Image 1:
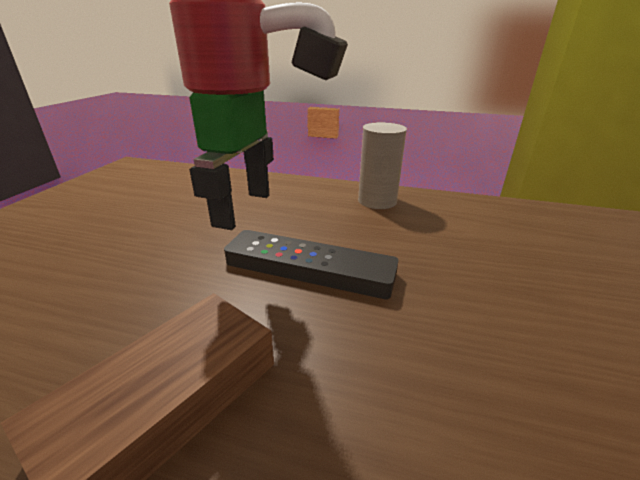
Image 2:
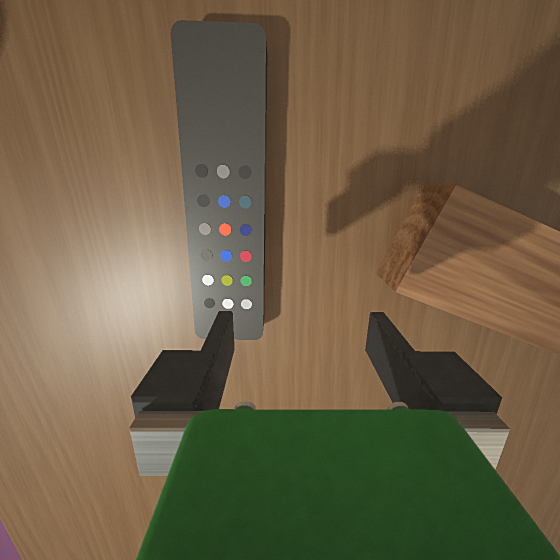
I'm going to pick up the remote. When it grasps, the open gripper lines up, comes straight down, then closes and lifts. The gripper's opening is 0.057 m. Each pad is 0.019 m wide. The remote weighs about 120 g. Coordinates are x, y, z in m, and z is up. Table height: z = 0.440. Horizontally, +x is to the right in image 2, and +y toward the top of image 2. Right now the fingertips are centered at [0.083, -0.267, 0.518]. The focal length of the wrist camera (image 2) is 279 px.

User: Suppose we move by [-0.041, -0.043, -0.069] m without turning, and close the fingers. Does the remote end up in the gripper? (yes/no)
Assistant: yes
